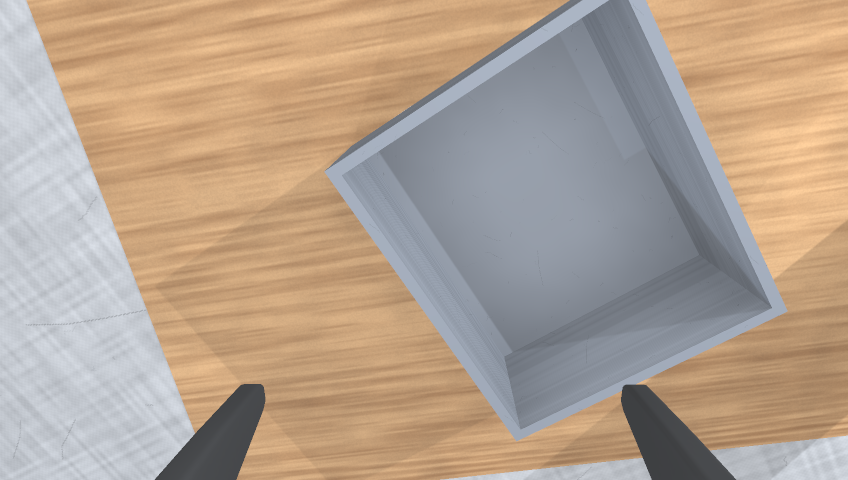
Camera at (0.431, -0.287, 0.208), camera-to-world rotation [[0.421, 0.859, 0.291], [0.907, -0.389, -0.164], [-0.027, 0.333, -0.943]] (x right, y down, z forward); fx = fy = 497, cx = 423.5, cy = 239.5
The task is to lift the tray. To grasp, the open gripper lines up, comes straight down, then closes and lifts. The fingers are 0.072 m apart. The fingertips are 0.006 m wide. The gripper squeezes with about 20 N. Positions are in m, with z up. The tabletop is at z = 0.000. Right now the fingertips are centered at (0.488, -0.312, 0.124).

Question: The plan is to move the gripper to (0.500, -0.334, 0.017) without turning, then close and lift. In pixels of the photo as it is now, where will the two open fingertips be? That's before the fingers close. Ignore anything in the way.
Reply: (319, 273) and (490, 272)

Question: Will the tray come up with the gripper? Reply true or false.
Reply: true

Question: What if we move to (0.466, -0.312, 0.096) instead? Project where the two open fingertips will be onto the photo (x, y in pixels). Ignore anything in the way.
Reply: (255, 252) and (553, 250)

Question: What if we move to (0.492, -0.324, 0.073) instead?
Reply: (293, 312) and (529, 311)

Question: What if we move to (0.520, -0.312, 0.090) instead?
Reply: (361, 405) and (614, 406)
